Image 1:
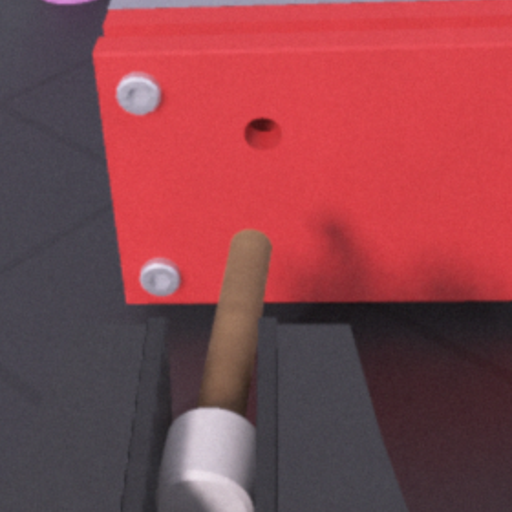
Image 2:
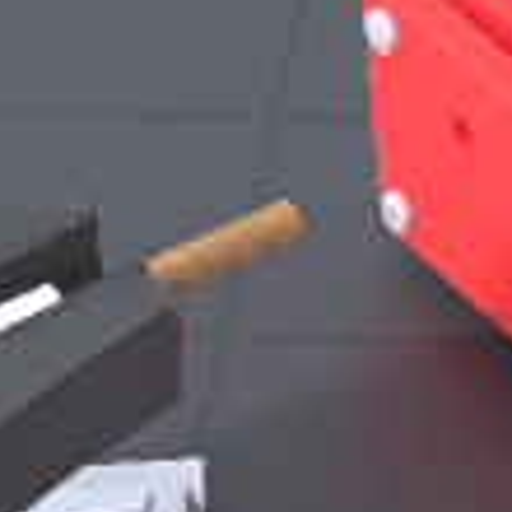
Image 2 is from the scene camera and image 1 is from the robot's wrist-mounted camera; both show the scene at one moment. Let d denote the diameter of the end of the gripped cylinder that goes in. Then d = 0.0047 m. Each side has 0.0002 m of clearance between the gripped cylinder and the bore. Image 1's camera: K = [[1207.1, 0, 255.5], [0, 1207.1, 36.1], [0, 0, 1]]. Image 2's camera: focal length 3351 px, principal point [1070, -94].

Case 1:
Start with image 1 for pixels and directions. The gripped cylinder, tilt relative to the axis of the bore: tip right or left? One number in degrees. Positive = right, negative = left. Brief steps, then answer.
Tip at [251, 246]
30 mm back along its center line: [213, 449]
If it were straight, that would be at [231, 448]
The difference has a component of 17.1 px left
At about 11.05 px/mm, that's 17.1 / 11.05 = 1.5 mm
Its back end leans asin(1.5 / 30) = 3° that way, so its tip points right
Answer: 3
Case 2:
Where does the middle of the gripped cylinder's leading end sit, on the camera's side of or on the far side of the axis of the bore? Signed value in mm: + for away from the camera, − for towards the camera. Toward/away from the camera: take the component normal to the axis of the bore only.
0.0
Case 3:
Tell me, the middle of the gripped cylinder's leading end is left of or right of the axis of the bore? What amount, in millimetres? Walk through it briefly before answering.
Tip at [251, 246], bore at [263, 134]
Gap along the axis ≈ 24.0 mm
Pushed straight in, it lands at [262, 134]
Its miss has a component of 0.3 px left
Scale that way ≈ 7.68 px/mm
Offset = 0.3 / 7.68 = 0.0 mm
Answer: 0.0 mm
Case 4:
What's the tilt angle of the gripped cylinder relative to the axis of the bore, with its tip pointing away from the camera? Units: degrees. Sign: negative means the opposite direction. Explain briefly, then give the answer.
If it were straight, the gripped cylinder would be seen about 37° from end-on
It's seen about 38° from end-on
Its back end leans 38 - 37 = 1° away from the camera, so its tip points towards the camera
Answer: -1
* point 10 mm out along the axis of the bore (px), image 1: [258, 177]
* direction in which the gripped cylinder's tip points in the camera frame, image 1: [0.11, -0.46, 0.88]
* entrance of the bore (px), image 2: [464, 135]
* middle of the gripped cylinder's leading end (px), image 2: [293, 218]
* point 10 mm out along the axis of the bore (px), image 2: [394, 169]
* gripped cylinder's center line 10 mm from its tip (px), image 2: [216, 252]
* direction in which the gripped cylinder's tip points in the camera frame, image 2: [0.77, -0.35, 0.54]
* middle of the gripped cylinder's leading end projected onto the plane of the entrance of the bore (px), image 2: [463, 135]
